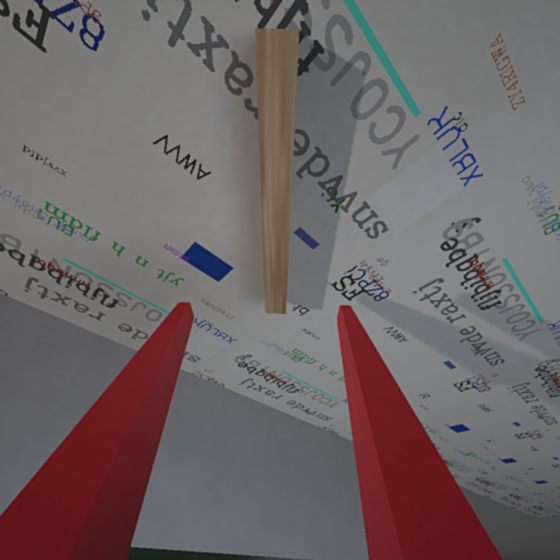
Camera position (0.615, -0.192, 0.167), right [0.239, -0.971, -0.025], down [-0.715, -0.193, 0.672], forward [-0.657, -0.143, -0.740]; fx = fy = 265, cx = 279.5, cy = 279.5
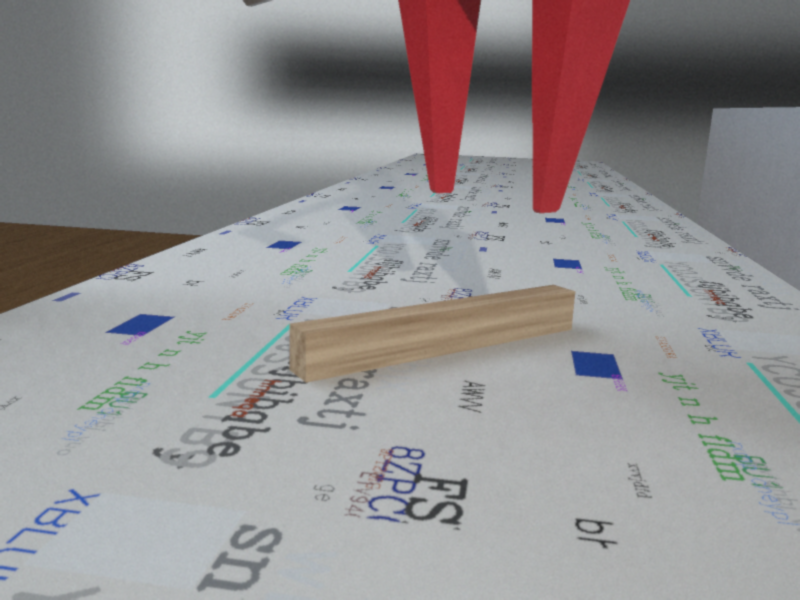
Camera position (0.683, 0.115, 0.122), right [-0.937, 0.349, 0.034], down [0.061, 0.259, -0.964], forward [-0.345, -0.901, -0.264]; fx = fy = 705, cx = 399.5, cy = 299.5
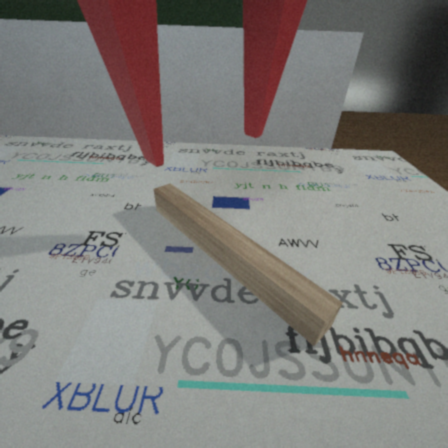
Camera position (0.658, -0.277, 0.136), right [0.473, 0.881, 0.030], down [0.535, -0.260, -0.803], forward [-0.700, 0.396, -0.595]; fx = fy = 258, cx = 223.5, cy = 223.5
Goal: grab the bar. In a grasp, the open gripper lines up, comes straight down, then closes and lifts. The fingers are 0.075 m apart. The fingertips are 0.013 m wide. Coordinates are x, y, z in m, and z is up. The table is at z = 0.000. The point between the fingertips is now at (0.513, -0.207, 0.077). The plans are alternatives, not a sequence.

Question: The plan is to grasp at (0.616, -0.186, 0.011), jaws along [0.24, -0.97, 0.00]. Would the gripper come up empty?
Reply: No.

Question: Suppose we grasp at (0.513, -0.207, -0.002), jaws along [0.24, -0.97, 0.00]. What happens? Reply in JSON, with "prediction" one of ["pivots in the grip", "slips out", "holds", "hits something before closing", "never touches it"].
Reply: {"prediction": "hits something before closing"}

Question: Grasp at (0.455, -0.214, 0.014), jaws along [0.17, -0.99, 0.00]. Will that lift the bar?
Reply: Yes.

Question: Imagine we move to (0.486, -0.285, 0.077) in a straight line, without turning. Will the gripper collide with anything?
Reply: No.

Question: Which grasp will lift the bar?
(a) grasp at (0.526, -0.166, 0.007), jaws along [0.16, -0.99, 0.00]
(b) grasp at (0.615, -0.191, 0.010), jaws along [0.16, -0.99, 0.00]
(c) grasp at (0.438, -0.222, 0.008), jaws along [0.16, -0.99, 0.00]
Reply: (b)

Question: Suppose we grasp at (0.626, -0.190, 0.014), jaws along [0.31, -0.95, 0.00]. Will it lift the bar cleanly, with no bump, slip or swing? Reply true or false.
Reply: false

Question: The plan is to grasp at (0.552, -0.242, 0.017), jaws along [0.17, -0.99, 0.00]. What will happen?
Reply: A finger hits the bar on the way in.

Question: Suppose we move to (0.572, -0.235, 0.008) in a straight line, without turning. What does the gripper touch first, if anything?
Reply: The bar

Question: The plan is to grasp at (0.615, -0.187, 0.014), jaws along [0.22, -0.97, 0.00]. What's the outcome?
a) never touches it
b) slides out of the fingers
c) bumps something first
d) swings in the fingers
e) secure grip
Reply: e

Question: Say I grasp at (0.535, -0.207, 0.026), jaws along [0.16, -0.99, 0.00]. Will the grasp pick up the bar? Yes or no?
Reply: No

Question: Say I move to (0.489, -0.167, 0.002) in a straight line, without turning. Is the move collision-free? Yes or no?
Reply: No
